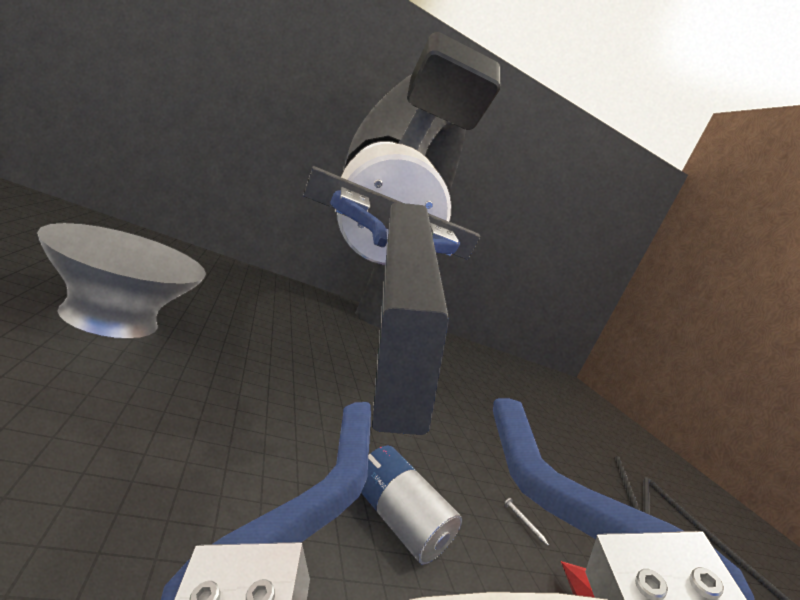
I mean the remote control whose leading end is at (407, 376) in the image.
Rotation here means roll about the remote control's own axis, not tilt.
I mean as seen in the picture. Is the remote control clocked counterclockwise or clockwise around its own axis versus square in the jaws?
Counterclockwise
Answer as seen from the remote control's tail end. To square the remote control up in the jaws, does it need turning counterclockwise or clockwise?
Counterclockwise
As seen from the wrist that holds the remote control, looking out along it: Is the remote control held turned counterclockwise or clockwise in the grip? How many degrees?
Clockwise, 18°
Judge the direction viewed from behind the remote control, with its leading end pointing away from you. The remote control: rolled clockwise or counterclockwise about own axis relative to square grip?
Clockwise
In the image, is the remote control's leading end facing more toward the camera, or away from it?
Toward
